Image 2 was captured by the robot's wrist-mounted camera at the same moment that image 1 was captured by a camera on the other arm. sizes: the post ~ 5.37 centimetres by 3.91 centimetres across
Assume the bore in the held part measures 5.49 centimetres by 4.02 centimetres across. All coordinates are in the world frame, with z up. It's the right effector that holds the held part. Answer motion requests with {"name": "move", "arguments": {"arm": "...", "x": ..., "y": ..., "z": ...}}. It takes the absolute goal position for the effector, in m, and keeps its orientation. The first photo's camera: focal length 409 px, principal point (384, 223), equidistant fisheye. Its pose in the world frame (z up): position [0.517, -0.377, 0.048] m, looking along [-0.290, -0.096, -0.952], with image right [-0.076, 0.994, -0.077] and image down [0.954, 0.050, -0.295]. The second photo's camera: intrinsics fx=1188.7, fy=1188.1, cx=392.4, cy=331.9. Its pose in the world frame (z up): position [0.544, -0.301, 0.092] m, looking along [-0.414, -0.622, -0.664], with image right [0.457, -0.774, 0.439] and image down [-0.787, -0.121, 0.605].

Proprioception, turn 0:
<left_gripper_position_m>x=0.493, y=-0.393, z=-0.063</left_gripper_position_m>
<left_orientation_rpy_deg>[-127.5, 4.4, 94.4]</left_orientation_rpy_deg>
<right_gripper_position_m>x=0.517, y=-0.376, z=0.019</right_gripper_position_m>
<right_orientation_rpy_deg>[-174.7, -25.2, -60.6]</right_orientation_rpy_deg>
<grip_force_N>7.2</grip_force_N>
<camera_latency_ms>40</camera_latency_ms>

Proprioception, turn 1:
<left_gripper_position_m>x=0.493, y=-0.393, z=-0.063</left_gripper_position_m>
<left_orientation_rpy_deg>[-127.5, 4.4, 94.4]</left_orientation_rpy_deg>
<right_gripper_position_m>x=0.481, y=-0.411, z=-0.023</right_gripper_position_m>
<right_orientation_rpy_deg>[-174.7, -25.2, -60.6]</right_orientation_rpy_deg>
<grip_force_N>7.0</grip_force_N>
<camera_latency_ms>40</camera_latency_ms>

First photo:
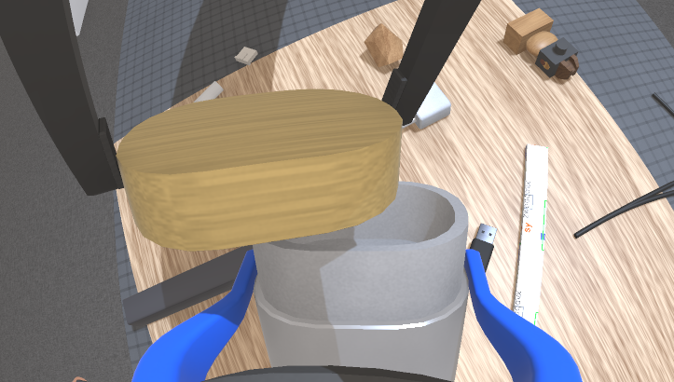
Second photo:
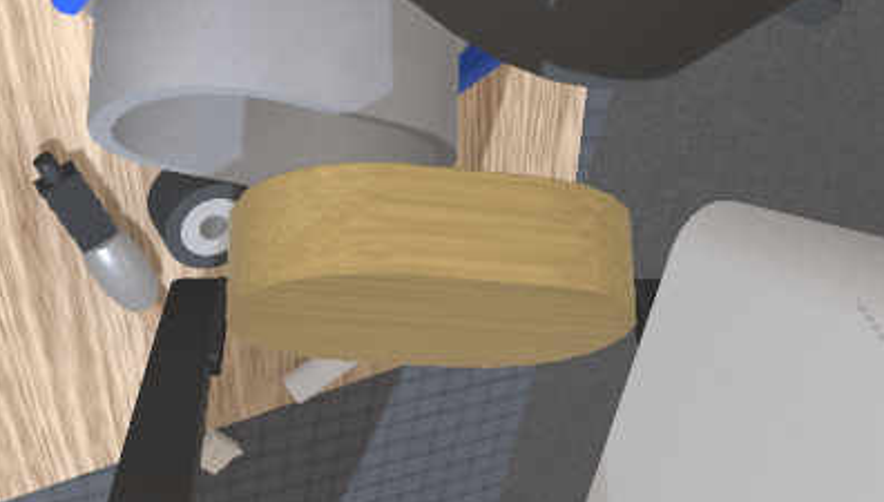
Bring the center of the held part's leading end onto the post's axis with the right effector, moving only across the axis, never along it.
{"name": "move", "arguments": {"arm": "right", "x": 0.472, "y": -0.393, "z": -0.032}}
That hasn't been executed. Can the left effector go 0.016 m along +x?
{"name": "move", "arguments": {"arm": "left", "x": 0.509, "y": -0.393, "z": -0.063}}
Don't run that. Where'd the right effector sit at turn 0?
x=0.517, y=-0.376, z=0.019
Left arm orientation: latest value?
[-127.5, 4.4, 94.4]
